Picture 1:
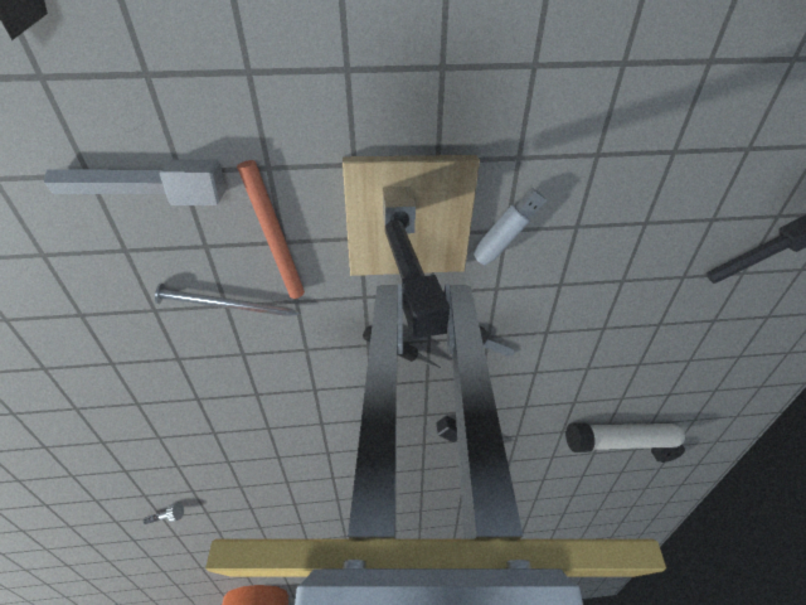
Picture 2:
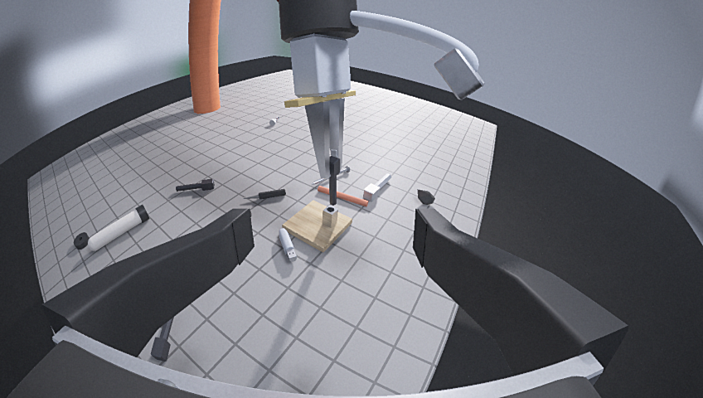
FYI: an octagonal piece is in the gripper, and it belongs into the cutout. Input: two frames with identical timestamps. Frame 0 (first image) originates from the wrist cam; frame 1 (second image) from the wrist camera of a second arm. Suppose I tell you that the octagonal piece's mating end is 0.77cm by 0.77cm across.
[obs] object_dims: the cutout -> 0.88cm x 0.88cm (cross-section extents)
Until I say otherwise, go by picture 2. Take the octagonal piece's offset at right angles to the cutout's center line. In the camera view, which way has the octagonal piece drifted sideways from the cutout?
To the right
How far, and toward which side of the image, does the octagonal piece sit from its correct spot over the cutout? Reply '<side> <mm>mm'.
right 2mm
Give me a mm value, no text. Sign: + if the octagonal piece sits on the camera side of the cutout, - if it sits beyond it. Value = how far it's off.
-3
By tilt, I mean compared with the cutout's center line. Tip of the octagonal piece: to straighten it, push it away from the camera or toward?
Toward
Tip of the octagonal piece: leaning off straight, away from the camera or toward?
Away
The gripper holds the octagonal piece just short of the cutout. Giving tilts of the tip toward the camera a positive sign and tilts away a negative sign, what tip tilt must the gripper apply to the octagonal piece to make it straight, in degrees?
+5°
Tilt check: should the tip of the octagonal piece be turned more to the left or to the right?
left
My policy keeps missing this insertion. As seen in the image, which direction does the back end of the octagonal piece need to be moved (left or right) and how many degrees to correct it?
Right, 4 degrees
